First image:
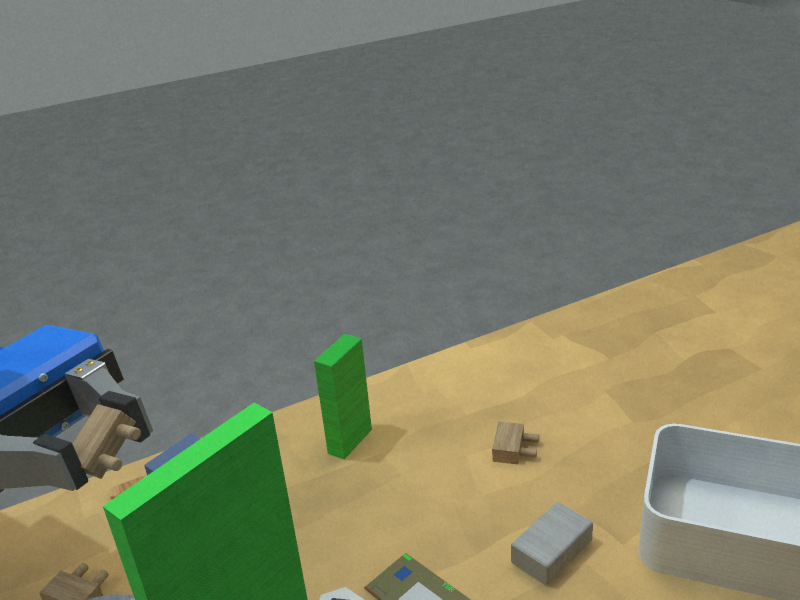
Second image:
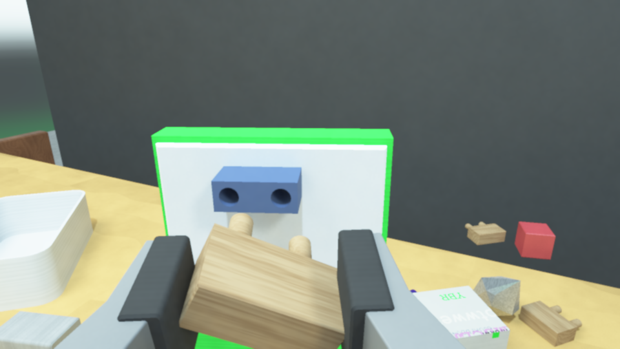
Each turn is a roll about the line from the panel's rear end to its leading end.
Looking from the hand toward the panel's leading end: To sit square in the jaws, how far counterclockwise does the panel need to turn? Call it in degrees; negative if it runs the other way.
28
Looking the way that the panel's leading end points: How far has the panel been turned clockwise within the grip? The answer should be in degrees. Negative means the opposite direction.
28
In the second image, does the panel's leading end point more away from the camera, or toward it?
away
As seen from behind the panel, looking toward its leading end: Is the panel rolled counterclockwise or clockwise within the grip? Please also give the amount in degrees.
clockwise, 28°
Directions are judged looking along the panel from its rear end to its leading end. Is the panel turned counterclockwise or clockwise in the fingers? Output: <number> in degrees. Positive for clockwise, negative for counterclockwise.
28
